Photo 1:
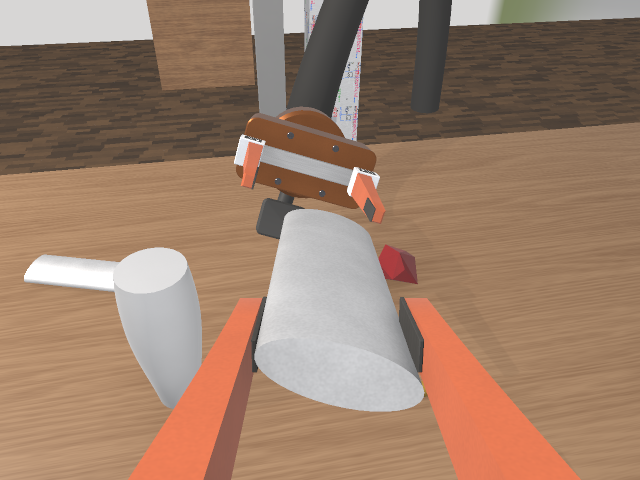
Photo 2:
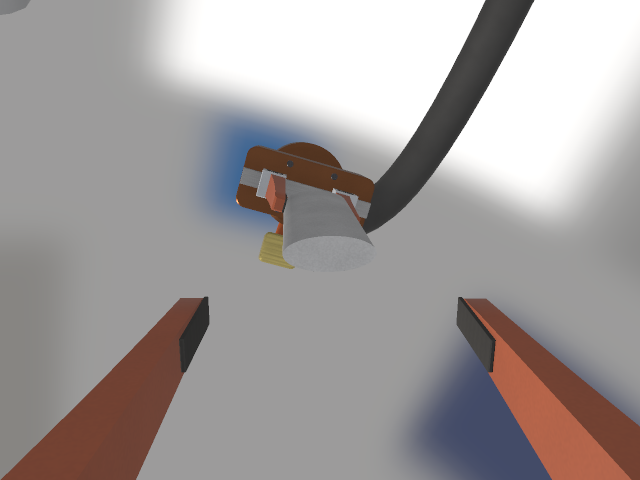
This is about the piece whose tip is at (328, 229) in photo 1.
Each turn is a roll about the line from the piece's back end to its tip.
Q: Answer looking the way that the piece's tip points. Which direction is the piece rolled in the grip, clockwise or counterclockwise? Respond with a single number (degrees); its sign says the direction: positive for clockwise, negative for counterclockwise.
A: 17

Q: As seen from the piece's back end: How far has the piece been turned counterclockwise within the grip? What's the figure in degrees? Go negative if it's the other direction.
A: -17

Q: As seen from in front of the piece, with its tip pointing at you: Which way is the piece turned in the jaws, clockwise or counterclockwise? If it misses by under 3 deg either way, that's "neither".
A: counterclockwise

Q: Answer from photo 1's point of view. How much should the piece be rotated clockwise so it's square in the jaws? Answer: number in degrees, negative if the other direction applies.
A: -17
